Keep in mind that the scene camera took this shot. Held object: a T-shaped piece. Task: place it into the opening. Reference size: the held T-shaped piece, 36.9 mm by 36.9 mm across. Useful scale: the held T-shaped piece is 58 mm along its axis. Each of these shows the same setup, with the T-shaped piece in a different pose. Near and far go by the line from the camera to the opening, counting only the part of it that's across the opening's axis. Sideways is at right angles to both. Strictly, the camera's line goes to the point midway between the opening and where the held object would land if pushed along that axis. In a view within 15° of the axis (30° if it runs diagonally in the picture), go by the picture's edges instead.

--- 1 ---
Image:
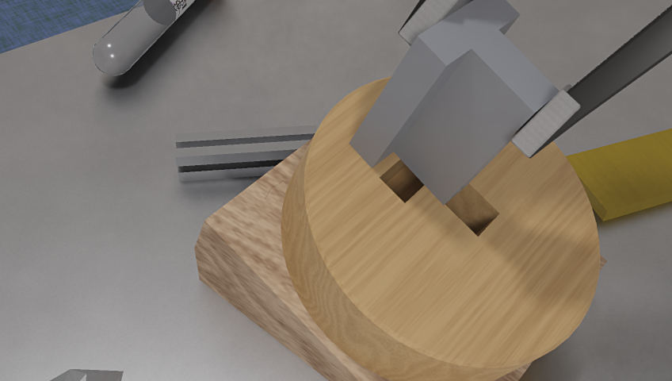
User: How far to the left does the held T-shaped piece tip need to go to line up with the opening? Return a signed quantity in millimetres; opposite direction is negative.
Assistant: -15.0

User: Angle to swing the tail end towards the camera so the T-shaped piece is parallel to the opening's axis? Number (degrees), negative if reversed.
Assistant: 0

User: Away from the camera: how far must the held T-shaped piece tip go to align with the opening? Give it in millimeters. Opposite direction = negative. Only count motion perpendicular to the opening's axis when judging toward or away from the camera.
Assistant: -1.0

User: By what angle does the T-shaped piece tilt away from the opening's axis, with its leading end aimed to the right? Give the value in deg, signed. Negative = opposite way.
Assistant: 0
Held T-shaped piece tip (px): (419, 156)
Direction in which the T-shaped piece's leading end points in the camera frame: [-0.32, 0.45, 0.83]
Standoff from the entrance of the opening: 0.3 mm

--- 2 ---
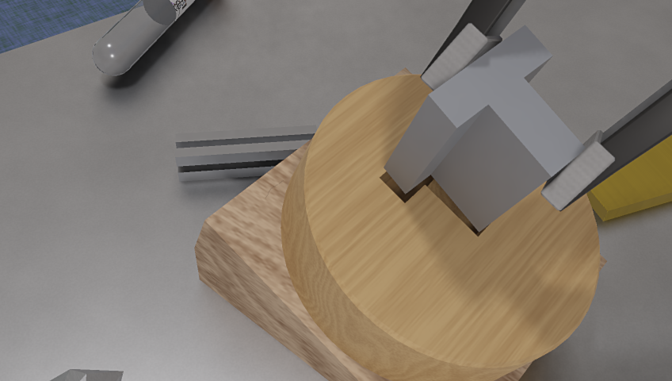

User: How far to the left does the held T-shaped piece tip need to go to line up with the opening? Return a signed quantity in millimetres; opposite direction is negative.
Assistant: +0.1

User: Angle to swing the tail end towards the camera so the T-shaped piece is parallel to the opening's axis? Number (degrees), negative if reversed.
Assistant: -15

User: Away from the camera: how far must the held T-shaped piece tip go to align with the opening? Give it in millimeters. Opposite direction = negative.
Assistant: -0.1

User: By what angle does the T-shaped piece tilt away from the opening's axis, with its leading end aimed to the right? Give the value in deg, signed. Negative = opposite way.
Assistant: 0
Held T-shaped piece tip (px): (458, 178)
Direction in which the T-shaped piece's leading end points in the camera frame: [-0.15, 0.30, 0.94]
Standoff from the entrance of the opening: 5.9 mm

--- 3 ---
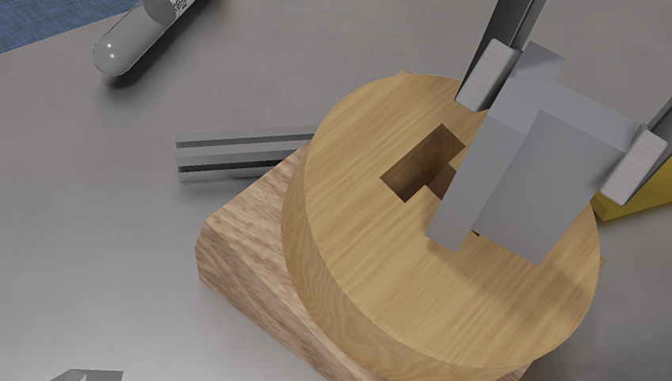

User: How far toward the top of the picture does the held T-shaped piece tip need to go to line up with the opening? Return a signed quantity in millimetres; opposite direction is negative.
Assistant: +19.5

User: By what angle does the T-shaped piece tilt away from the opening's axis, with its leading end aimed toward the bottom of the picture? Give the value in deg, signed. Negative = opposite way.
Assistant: +10
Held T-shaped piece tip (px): (494, 224)
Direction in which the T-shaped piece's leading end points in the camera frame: [-0.19, 0.59, 0.79]
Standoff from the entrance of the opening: 6.7 mm

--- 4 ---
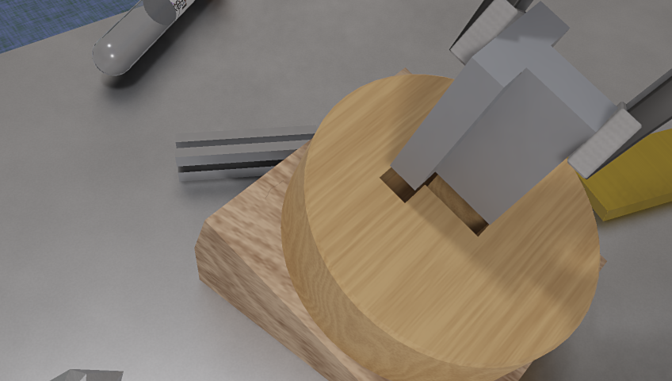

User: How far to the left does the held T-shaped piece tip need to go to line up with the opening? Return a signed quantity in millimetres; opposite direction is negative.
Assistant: 0.0

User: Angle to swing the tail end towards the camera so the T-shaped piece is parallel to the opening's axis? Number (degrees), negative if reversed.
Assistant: 0

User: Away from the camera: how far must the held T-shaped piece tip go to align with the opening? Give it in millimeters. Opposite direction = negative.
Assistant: 0.0

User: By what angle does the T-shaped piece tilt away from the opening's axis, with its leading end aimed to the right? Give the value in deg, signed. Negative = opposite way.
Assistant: 0
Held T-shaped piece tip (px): (461, 175)
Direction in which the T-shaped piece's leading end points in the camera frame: [-0.32, 0.46, 0.83]
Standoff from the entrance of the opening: 8.5 mm

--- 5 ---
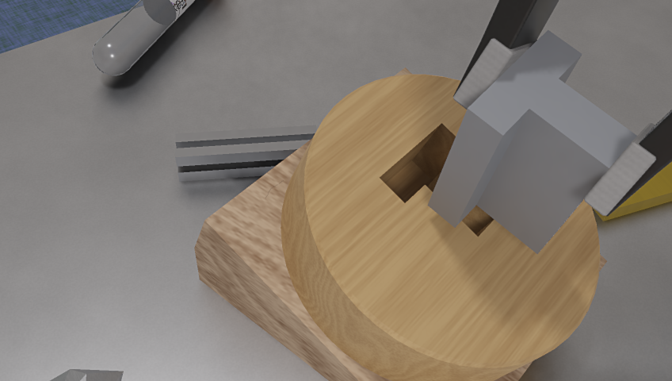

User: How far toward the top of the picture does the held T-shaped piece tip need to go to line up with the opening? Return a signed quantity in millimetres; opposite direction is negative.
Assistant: +17.2

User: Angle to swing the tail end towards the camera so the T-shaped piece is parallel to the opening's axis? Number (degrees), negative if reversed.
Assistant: -11

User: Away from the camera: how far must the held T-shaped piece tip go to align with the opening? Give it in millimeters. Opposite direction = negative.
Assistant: -1.4

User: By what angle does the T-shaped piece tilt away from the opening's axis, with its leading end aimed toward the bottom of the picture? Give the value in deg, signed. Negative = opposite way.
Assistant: +9
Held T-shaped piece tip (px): (504, 204)
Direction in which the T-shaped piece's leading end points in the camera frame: [-0.07, 0.45, 0.89]
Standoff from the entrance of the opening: 11.7 mm

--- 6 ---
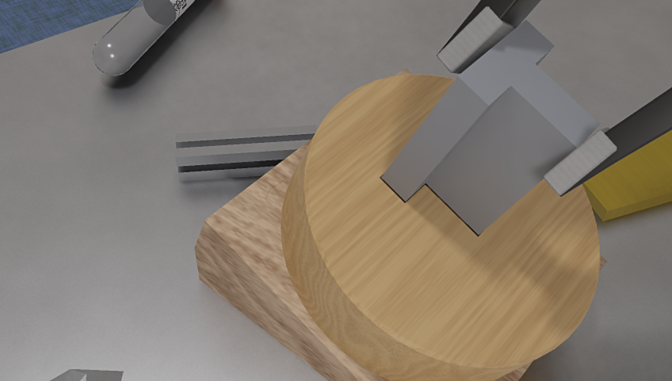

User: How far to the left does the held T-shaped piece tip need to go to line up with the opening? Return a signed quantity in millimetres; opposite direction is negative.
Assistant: +0.1

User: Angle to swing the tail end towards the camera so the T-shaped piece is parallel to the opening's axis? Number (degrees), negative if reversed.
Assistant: 0

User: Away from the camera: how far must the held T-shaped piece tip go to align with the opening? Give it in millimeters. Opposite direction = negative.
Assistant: -0.2
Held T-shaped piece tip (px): (450, 186)
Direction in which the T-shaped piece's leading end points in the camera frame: [-0.31, 0.45, 0.83]
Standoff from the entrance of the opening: 0.2 mm

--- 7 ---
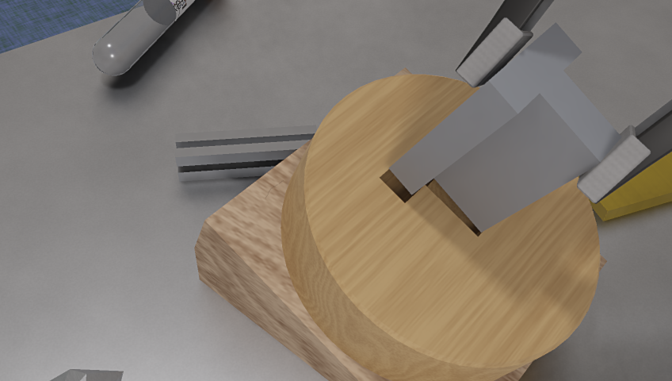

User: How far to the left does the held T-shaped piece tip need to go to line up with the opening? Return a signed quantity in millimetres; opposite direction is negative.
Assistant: +0.1

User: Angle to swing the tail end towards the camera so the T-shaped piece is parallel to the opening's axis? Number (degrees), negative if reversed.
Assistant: 0

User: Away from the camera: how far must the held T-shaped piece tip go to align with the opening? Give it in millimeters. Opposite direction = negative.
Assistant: +0.1

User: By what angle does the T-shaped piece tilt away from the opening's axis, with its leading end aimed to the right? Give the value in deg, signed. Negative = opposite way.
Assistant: -7
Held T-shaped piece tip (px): (456, 180)
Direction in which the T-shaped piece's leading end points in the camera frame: [-0.40, 0.37, 0.84]
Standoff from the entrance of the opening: 4.8 mm

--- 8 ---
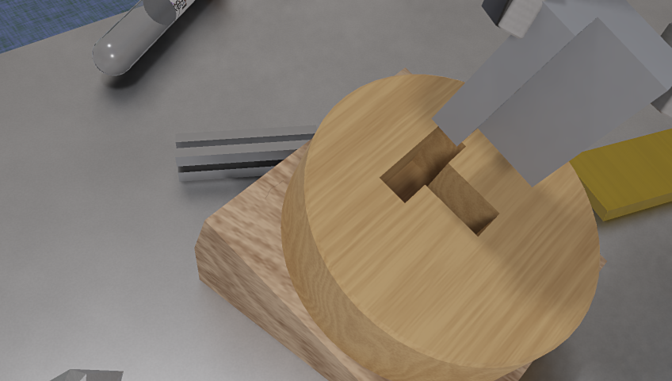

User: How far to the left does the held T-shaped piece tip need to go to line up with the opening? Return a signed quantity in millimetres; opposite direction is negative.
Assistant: +0.8

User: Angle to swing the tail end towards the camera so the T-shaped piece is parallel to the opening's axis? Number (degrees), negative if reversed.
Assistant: 0

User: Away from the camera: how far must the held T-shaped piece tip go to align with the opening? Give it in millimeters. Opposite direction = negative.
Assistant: -7.4

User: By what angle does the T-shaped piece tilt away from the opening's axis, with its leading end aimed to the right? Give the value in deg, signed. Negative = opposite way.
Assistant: -4
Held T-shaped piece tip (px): (503, 133)
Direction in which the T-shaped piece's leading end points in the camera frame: [-0.36, 0.41, 0.84]
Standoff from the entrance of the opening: 28.7 mm
